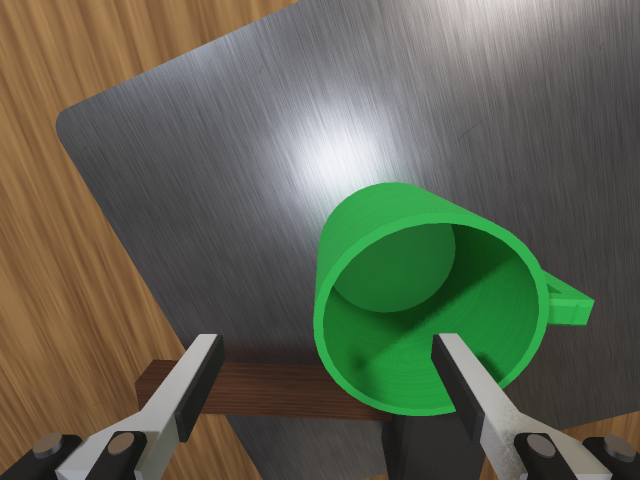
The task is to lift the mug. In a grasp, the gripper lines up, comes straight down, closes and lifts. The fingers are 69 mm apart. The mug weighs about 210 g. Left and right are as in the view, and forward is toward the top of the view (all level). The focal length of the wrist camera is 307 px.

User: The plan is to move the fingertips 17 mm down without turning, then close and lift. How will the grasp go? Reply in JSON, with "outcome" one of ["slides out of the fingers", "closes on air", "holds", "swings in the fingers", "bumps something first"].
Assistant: {"outcome": "holds"}

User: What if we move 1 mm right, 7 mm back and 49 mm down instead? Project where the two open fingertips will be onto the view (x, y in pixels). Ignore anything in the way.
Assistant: [259, 296] and [399, 295]
